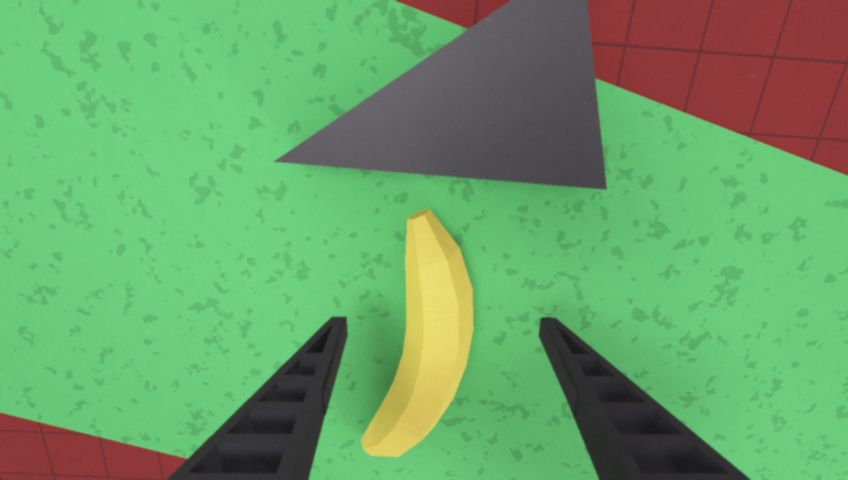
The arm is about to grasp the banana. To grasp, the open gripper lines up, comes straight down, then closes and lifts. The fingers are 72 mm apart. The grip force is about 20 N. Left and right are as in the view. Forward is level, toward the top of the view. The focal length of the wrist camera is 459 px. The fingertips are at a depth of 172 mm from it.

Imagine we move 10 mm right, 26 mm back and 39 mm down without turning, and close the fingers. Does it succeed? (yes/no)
yes

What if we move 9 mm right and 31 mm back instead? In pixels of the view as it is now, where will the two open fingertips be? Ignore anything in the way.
(373, 394) and (554, 394)

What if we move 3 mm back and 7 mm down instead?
(350, 322) and (534, 323)

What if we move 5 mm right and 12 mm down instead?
(363, 310) and (544, 311)

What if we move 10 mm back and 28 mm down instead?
(358, 312) and (521, 313)

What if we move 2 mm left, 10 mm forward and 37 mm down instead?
(354, 261) and (517, 262)

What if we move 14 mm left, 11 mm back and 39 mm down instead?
(330, 302) and (486, 303)

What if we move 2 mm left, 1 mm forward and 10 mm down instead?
(346, 309) and (528, 310)

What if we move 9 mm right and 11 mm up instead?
(369, 341) and (572, 342)
